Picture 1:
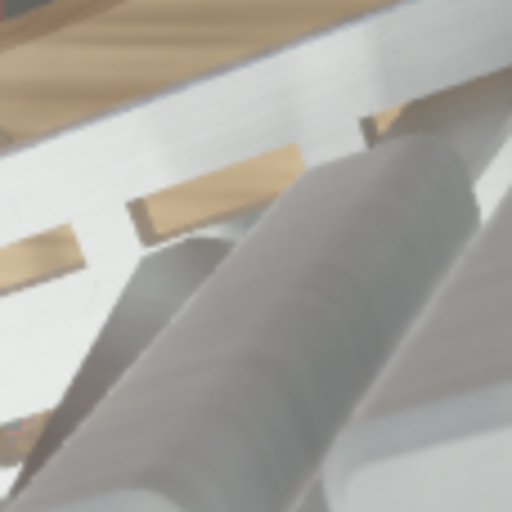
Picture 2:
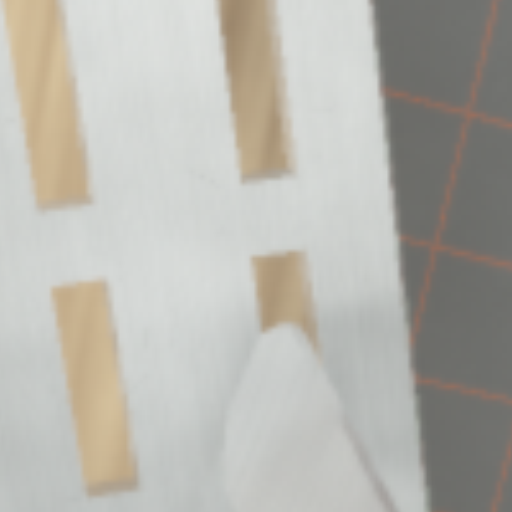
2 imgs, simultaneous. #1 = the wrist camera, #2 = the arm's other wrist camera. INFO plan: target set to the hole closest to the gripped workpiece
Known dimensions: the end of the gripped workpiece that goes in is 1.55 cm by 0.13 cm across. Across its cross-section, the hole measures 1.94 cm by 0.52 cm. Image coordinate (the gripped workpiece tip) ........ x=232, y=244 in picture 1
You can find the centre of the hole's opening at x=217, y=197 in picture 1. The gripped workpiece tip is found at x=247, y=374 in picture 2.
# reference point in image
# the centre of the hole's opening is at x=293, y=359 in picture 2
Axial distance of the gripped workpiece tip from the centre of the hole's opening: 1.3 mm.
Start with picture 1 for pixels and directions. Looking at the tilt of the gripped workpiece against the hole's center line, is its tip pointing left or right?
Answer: left
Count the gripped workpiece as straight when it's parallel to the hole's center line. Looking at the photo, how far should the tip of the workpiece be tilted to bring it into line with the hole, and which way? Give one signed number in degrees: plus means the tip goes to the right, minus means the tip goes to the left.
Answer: 7°
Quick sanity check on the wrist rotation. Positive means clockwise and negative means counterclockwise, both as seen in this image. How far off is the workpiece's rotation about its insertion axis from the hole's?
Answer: 30°
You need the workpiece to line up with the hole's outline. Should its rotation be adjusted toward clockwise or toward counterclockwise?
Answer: It should be adjusted toward counterclockwise.
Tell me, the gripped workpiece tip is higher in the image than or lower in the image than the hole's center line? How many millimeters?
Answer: lower, 4 mm
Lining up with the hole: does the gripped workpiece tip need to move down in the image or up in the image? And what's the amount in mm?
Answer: up, 4 mm
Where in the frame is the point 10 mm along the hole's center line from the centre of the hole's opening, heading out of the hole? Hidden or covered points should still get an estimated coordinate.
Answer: x=185, y=231
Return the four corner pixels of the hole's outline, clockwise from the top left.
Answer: x=124, y=202, x=296, y=141, x=314, y=191, x=143, y=249
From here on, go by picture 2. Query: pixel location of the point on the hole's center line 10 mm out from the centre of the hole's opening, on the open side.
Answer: x=317, y=383
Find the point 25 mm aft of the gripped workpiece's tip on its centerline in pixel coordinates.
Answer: x=291, y=471
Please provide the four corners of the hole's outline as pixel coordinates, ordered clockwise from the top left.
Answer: x=251, y=257, x=307, y=249, x=333, y=457, x=279, y=466
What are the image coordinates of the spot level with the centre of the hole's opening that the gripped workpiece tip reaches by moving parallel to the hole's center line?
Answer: x=244, y=371
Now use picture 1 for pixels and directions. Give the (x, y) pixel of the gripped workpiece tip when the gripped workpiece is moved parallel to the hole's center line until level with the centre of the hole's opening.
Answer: x=237, y=239
